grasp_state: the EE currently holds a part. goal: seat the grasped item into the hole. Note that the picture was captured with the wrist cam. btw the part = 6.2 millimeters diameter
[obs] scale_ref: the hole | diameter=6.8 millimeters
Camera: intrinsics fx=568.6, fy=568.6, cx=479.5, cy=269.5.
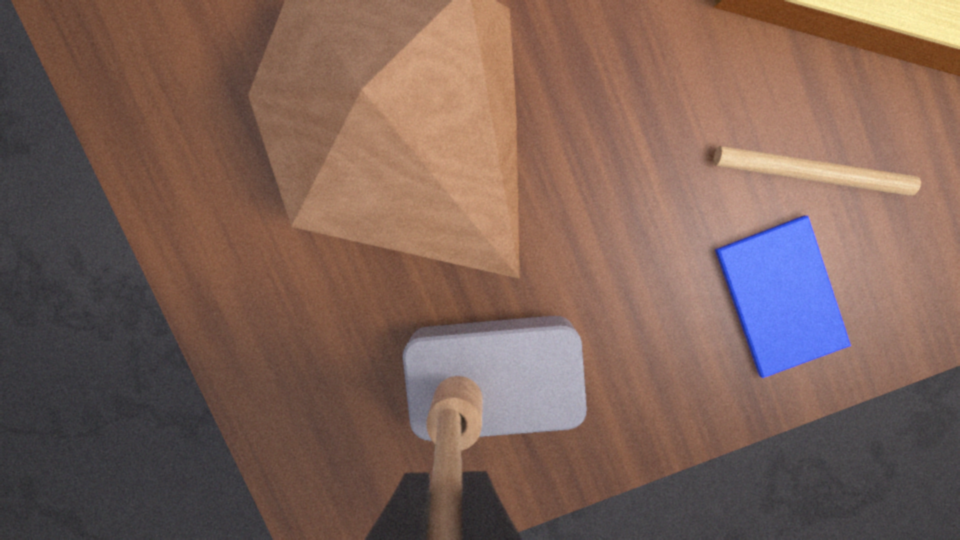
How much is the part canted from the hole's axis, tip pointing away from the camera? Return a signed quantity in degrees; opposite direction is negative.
1
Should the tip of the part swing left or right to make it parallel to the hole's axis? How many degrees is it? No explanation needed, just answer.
3 degrees right
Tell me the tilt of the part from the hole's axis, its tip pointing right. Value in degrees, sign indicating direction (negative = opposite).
-3
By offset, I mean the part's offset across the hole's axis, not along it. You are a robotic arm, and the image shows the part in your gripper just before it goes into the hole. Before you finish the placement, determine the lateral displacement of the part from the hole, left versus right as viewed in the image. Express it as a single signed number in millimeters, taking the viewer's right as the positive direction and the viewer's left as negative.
-1.5 mm
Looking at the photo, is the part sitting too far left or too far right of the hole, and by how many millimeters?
Too far left, 1.5 mm
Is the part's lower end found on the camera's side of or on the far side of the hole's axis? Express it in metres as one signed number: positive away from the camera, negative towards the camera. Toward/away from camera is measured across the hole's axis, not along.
-0.0017
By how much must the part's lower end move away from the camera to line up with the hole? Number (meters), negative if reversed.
0.0017
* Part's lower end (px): (449, 419)
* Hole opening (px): (454, 424)
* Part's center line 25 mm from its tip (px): (447, 460)
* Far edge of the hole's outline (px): (451, 436)
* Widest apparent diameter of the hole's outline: 25 px
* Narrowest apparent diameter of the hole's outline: 24 px
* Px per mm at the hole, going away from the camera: 3.5
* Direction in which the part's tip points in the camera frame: [-0.04, -0.11, 0.99]
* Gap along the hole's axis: 0.0012 m
